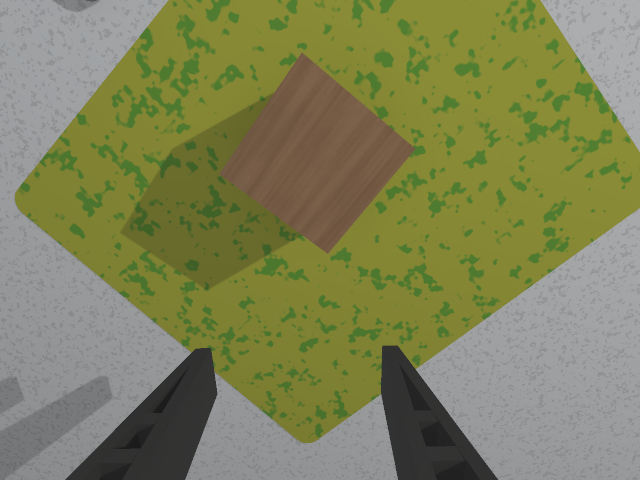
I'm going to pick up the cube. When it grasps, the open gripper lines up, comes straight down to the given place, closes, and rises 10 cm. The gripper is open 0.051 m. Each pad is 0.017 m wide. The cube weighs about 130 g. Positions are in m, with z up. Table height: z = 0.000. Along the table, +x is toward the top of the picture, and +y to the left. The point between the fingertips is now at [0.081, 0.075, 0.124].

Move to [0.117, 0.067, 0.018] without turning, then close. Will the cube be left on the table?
Yes

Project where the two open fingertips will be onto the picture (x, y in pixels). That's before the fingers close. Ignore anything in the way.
[278, 190] and [371, 188]

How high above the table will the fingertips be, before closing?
0.018 m
